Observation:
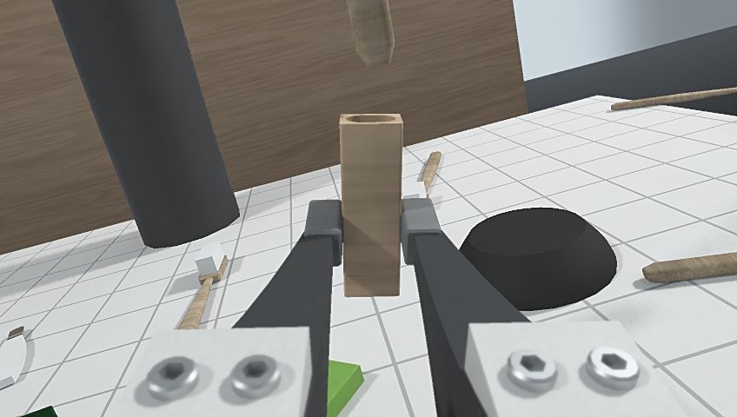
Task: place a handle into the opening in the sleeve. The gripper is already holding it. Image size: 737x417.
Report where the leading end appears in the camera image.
(378, 64)
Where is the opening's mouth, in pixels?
(370, 118)
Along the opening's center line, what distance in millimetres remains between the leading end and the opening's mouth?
10 mm
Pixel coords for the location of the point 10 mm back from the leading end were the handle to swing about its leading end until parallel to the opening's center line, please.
(378, 17)
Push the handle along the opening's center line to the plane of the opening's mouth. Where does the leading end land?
(378, 111)
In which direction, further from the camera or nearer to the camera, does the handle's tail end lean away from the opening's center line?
Further
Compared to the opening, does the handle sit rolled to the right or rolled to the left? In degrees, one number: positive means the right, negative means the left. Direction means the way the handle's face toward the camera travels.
-1
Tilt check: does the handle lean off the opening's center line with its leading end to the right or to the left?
Right
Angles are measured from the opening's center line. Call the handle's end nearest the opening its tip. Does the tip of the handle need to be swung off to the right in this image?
No.
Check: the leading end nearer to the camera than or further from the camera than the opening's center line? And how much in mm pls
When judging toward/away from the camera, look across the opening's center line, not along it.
Further, 8 mm
